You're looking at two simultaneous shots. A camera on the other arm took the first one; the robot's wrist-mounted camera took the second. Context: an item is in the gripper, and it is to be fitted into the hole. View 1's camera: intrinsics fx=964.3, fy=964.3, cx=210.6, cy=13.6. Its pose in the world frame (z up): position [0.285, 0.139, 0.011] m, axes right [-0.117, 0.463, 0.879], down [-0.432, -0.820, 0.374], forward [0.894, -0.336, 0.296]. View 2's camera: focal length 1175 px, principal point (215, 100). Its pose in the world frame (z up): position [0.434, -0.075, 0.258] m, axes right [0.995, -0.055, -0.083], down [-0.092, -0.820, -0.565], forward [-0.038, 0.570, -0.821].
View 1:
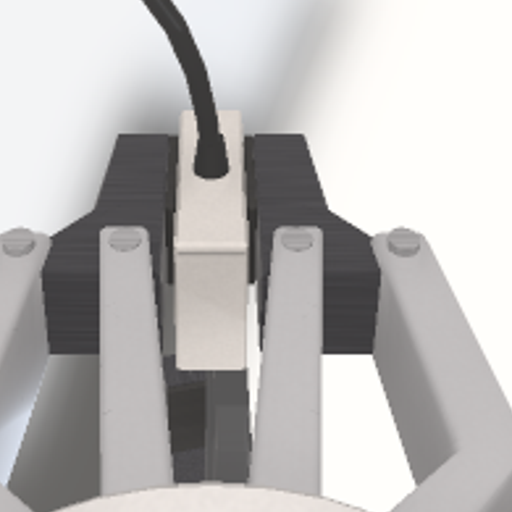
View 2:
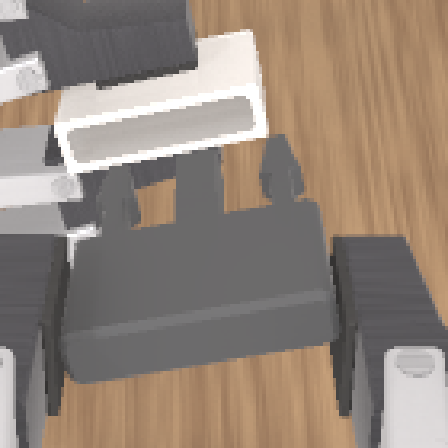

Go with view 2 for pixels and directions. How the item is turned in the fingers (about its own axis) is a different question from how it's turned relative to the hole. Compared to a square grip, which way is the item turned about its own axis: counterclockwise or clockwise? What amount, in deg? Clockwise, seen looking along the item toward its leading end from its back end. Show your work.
Across its leading end, its midline runs from (112, 181) to (288, 149)
Square in the fingers, that would run from (110, 165) to (289, 165)
So it's rolled about 12° counterclockwise
Answer: 12 deg counterclockwise
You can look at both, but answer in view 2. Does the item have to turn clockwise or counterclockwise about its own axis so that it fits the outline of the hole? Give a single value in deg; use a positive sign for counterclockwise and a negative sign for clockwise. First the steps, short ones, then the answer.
Across its leading end, its midline runs from (112, 181) to (288, 149)
Matched to the hole, that would run from (113, 182) to (288, 148)
So it's rolled about 1° clockwise
Answer: +1
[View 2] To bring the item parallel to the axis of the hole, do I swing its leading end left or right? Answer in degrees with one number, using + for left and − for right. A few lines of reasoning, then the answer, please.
Leading end at (200, 165)
30 mm back along its center line: (199, 273)
If it were straight, that would be at (199, 273)
The difference has a component of 0.0 px right
At about 7.03 px/mm, that's 0.0 / 7.03 = 0.0 mm
Its back end leans asin(0.0 / 30) = 0° that way
Answer: 0
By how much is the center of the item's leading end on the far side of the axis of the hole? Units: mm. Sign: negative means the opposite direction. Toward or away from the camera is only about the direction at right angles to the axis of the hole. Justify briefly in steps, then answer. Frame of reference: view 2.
View 2: leading end at (200, 165), hole at (160, 130)
View 1: leading end at (229, 344), hole at (211, 286)
Let g be the gap along the axis, d the offset away from view 2's camera, and s the offset to the right in view 2
s ≈ 7.0 mm
In view 2 it looks 5.4 mm out along the axis: 0.49 g + 0.87 d - 0.03 s = 5.4
In view 1 it looks 10.8 mm out along the axis: 0.75 g + 0.17 d - 0.64 s = 10.8
Solving: g = 21.7 mm, d = -5.8 mm
Answer: -5.8
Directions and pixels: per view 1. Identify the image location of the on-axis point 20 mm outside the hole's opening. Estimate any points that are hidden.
(211, 370)
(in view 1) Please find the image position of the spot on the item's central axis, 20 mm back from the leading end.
(229, 418)
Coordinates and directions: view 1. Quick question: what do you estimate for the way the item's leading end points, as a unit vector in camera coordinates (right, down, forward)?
[0.00, -0.90, -0.44]
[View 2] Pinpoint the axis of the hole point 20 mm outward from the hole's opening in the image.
(157, 187)
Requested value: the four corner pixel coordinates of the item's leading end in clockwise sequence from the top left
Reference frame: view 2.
(108, 166), (285, 133), (291, 164), (117, 196)
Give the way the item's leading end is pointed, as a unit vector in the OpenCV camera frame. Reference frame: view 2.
[-0.01, -0.46, 0.89]
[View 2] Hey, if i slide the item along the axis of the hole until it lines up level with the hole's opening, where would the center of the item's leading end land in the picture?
(200, 104)
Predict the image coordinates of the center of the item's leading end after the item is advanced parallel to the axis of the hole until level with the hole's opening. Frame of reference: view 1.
(230, 255)
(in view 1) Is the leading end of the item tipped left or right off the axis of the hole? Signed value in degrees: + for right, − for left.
0
